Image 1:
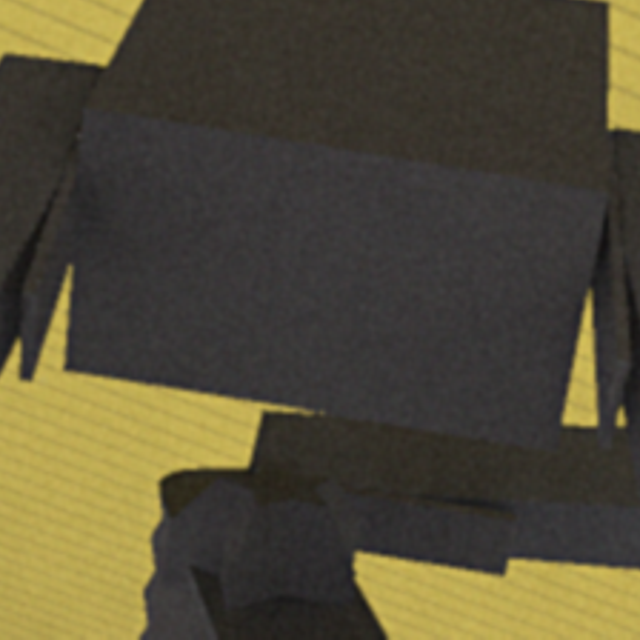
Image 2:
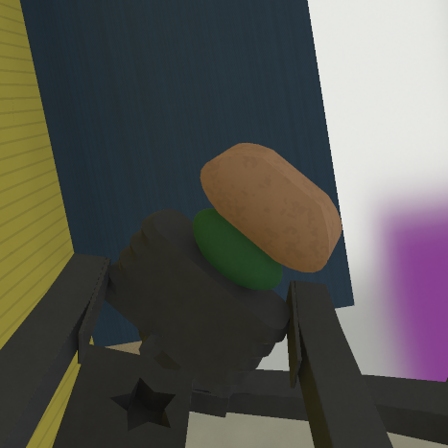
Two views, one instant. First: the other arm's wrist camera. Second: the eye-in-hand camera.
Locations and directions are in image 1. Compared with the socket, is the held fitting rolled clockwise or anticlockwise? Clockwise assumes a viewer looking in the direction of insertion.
Clockwise
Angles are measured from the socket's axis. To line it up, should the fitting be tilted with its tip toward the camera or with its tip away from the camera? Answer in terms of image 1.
Tilt it 19° with its tip toward the camera.
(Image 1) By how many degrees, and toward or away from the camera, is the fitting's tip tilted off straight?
19 degrees, away from the camera.
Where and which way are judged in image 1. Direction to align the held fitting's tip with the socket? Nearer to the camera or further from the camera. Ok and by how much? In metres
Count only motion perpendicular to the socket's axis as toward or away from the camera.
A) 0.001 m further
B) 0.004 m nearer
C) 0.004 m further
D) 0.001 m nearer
D
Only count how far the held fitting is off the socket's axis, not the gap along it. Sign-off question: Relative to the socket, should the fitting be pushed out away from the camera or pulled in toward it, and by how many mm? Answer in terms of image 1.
In toward the camera, 1 mm
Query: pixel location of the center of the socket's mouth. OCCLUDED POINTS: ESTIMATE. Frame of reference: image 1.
(309, 316)
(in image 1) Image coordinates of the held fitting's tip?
(281, 485)
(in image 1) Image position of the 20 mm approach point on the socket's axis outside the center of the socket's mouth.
(287, 485)
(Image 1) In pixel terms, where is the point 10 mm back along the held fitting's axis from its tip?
(267, 584)
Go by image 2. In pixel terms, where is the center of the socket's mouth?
(145, 405)
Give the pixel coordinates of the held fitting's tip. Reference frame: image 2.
(155, 349)
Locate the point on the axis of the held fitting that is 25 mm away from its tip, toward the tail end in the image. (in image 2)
(202, 291)
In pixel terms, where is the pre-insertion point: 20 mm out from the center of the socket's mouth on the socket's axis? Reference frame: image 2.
(158, 355)
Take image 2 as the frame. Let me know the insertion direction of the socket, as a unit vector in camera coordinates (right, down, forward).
[-0.27, 0.86, 0.43]
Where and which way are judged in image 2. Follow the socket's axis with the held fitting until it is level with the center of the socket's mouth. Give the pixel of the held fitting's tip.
(141, 402)
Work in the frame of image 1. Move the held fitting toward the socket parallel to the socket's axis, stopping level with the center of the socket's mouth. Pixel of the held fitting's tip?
(305, 306)
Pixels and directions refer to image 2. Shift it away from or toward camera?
Toward
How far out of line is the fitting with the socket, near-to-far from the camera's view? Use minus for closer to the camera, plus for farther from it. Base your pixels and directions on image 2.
+1 mm
